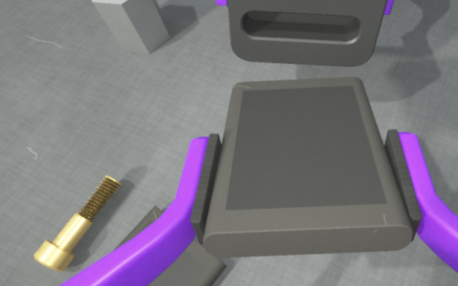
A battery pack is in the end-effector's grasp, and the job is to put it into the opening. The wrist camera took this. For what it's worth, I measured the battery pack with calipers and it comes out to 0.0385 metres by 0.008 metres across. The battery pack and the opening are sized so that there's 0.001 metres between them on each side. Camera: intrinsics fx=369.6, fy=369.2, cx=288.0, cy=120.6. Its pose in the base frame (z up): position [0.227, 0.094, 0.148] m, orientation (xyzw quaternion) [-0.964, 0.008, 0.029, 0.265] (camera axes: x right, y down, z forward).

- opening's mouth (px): (301, 28)
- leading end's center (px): (297, 90)
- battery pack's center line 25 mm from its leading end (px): (301, 146)
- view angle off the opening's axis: 33 degrees
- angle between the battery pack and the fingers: 7 degrees
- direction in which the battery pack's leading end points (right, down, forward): [-0.02, -0.61, 0.80]
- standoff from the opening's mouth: 29.5 mm
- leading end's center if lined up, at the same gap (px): (302, 84)
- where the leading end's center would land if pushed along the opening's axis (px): (297, 34)
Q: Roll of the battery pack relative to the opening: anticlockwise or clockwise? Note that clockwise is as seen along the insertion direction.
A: anticlockwise
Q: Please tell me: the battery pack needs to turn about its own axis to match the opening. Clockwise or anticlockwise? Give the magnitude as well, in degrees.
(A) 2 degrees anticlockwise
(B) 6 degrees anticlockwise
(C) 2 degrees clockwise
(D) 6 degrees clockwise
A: D
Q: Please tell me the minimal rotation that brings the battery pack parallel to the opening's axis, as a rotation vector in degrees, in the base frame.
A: [9, 0, -2]
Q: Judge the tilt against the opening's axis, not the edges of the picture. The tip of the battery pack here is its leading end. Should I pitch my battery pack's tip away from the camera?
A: No.
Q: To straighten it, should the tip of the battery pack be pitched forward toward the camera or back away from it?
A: The tip should be pitched forward toward the camera.
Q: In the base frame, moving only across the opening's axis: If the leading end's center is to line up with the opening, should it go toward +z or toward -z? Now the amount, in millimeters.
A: +z, 2.3 mm
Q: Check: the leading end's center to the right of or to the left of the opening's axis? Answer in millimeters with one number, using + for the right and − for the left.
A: -1.5
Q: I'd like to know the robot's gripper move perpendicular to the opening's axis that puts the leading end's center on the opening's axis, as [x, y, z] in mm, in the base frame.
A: [1.6, 0.5, 2.3]
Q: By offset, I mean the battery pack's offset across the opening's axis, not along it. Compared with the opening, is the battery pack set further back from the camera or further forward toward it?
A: Further back
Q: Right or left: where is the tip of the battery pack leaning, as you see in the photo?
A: left
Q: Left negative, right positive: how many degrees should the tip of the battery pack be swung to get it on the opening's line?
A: 2°
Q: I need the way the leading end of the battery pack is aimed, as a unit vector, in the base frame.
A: [-0.04, 0.93, -0.37]
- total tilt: 9 degrees
